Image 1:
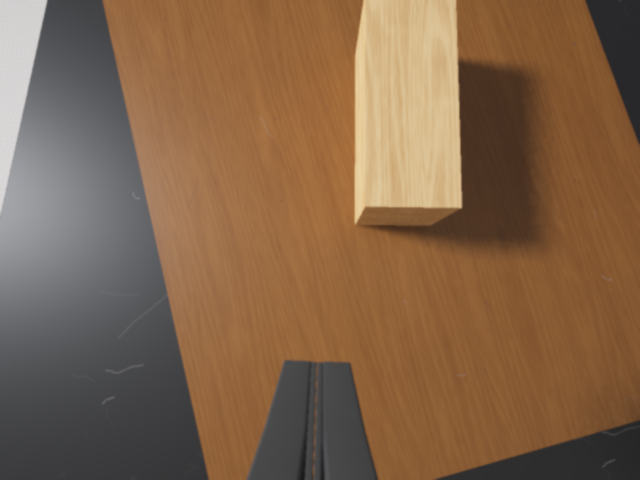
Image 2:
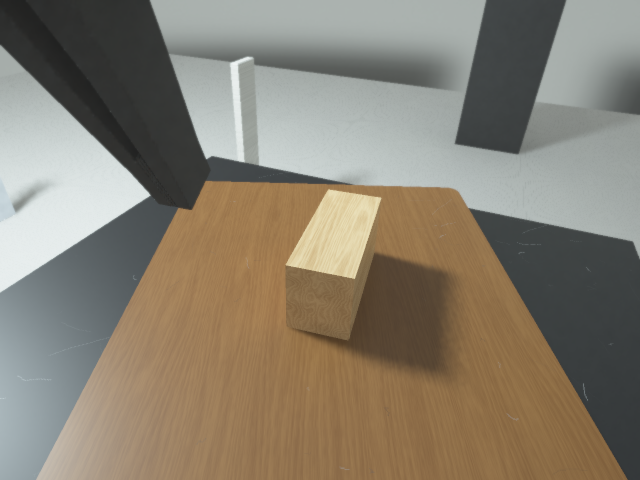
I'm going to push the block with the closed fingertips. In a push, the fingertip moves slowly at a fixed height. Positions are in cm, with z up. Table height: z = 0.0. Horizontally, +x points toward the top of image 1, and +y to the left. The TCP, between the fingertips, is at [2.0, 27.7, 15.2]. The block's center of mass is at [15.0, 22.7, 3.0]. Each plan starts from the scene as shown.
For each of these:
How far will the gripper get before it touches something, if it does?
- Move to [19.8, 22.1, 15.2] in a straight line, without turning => All the way
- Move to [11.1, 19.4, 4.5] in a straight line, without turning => About 13.5 cm
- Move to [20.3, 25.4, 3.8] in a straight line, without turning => About 16.6 cm
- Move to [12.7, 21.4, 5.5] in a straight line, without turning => About 14.0 cm
